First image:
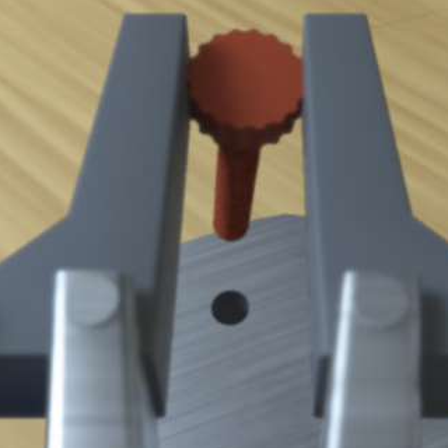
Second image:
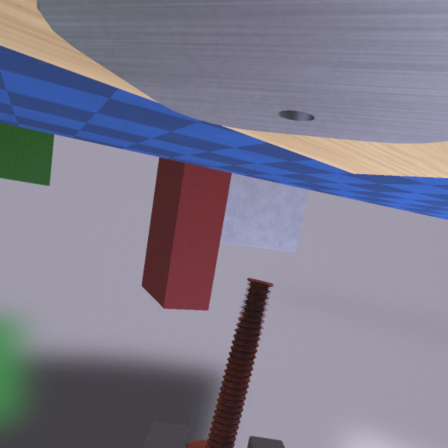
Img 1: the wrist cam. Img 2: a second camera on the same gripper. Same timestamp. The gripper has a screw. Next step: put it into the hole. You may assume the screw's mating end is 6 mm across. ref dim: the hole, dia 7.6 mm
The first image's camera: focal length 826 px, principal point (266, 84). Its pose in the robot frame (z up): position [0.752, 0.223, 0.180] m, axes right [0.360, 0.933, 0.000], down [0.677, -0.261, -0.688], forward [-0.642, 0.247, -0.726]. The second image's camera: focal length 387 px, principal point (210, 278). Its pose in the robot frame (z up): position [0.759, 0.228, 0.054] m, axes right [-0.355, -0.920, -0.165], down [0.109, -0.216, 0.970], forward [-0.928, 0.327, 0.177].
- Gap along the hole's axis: 34 mm
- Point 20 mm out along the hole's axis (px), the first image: (226, 252)
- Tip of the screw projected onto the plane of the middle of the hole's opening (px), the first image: (236, 326)
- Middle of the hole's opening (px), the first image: (230, 307)
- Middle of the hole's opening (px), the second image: (295, 116)
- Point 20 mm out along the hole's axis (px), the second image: (276, 213)

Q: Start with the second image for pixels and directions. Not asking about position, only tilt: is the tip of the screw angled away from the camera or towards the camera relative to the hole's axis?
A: Away

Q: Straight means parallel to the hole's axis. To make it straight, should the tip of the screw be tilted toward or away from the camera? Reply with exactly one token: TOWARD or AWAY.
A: TOWARD
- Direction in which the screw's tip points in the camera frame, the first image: [-0.08, 0.55, 0.83]

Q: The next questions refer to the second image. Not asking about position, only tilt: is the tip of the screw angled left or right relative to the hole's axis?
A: Right

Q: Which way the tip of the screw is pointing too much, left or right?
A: It points too much to the right.
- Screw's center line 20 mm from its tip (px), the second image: (237, 372)
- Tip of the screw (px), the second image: (260, 280)
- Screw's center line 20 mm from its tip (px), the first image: (237, 167)

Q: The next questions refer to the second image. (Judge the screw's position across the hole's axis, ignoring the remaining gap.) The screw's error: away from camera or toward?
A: Toward the camera.

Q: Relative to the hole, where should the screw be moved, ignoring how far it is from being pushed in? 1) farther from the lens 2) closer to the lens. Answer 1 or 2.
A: 1
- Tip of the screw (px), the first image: (230, 225)
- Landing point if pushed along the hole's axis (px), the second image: (293, 110)
